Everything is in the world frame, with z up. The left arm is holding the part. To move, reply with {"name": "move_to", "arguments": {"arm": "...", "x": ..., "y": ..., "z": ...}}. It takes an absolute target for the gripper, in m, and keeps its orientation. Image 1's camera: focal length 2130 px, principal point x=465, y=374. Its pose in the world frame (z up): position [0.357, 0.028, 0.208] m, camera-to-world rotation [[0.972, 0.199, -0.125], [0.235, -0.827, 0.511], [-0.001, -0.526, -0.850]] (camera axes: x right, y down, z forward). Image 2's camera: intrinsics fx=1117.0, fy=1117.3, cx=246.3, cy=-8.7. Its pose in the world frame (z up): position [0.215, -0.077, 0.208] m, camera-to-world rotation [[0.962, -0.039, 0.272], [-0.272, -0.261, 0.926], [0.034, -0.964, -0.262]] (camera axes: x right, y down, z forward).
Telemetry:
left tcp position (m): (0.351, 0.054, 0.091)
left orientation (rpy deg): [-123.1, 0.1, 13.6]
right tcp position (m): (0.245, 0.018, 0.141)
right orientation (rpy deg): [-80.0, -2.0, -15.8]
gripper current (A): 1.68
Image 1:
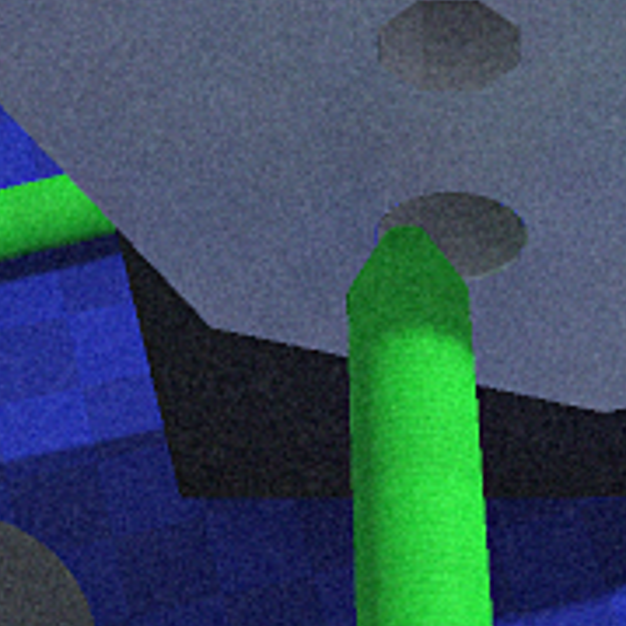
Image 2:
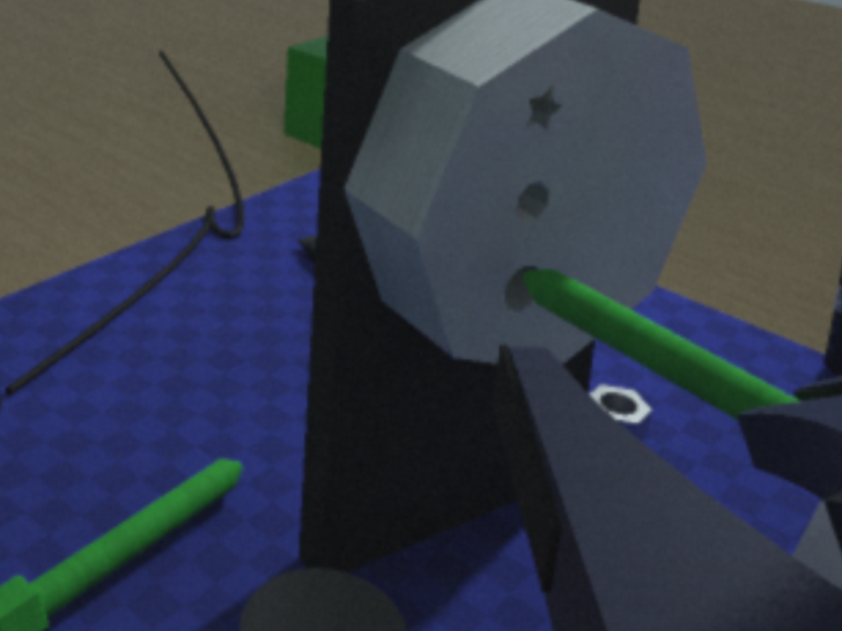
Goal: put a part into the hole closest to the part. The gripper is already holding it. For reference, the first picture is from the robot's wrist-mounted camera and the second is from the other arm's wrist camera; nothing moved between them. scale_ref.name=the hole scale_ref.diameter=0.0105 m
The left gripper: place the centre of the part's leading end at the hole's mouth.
{"name": "move_to", "arguments": {"arm": "left", "x": 0.353, "y": 0.059, "z": 0.085}}
